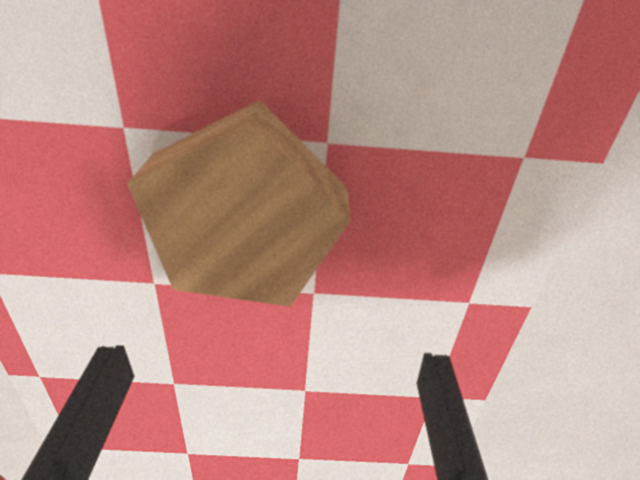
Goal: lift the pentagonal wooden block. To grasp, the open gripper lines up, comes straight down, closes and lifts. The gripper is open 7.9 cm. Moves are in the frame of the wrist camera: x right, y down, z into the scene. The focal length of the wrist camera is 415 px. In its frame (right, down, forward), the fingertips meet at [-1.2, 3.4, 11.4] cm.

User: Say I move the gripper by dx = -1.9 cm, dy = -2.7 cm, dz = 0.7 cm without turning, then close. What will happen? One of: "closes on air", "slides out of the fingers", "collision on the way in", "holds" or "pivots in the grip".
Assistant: holds

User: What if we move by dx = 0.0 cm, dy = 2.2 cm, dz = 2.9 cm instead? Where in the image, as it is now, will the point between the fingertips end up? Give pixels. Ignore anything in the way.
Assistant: [284, 404]

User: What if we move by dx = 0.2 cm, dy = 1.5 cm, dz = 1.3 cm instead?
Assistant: [287, 400]

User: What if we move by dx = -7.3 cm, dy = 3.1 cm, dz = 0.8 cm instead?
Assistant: [31, 461]
